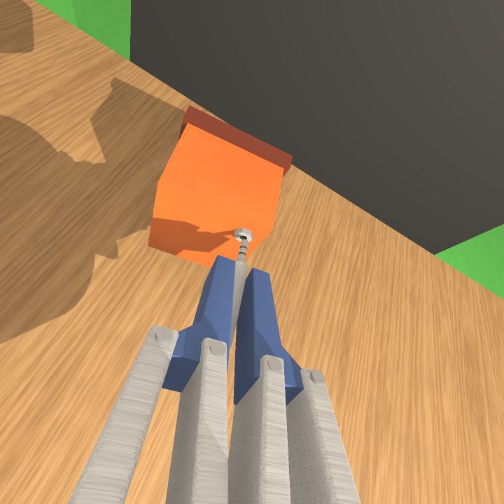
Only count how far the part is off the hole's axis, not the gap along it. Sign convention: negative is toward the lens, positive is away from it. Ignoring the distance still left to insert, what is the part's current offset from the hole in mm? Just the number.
-3.8
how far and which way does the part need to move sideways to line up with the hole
1.3 mm left
